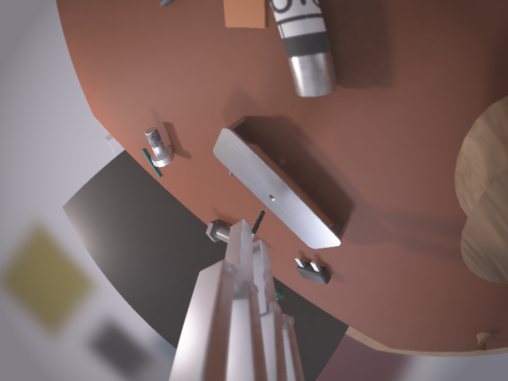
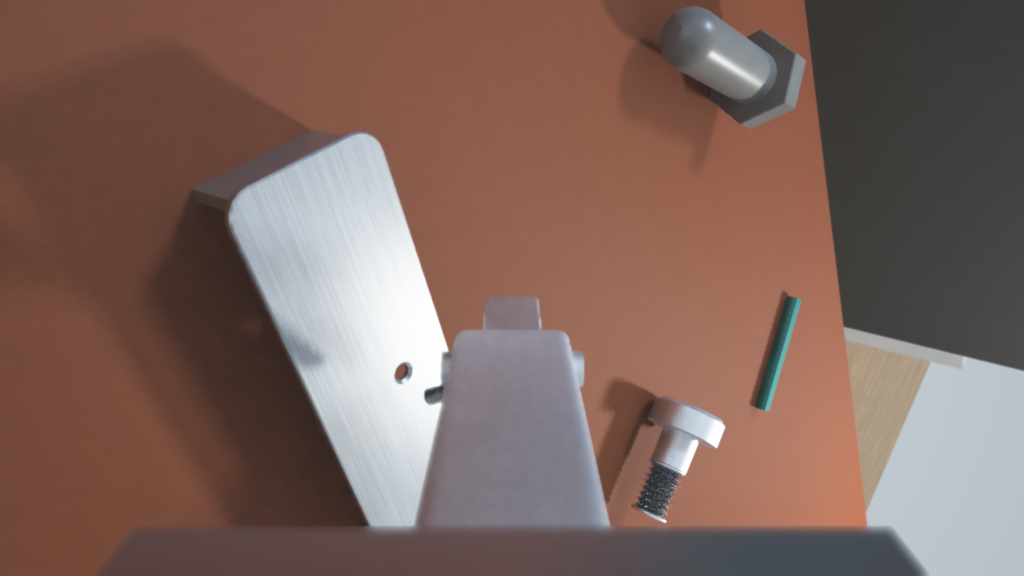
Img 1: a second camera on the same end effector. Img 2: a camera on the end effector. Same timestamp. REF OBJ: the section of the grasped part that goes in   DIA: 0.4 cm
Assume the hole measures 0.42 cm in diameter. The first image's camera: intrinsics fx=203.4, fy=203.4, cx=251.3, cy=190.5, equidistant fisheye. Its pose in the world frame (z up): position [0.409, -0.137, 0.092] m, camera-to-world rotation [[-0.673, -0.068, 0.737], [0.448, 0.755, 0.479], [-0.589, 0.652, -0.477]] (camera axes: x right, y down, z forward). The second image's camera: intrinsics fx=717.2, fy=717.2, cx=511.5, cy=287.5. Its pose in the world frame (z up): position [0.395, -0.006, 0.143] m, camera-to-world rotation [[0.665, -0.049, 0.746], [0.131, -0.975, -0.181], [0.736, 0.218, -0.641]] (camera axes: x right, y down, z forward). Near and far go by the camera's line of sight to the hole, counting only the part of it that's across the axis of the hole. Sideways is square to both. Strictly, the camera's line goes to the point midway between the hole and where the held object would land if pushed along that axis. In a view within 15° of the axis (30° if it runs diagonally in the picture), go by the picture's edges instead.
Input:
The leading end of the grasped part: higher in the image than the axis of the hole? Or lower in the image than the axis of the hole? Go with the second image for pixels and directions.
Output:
lower

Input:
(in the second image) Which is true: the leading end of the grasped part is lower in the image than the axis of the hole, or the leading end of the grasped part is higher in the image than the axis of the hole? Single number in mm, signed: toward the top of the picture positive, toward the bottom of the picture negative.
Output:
-2

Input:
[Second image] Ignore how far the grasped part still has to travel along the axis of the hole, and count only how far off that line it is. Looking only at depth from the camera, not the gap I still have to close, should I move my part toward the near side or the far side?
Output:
Toward the far side.

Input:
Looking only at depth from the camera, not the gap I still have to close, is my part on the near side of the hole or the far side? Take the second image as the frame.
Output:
It's on the near side.

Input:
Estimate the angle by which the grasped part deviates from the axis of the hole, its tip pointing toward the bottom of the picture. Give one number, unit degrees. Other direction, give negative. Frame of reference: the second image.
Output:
31

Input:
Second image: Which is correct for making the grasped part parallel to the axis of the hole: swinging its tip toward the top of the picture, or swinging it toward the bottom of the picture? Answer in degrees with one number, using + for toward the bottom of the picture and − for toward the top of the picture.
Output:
-31
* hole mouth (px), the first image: (271, 197)
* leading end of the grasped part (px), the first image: (263, 210)
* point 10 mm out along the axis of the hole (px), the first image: (263, 207)
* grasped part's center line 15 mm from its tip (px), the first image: (253, 231)
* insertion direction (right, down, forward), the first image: [0.59, -0.65, 0.48]
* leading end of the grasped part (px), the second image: (428, 396)
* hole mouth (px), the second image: (403, 373)
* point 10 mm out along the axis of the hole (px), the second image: (431, 386)
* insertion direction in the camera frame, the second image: [-0.74, -0.22, 0.64]
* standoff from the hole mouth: 13 mm
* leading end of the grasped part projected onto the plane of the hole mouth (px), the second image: (391, 378)
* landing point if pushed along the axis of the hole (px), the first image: (274, 196)

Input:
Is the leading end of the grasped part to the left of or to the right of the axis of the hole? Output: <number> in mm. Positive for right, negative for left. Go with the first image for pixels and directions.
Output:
2
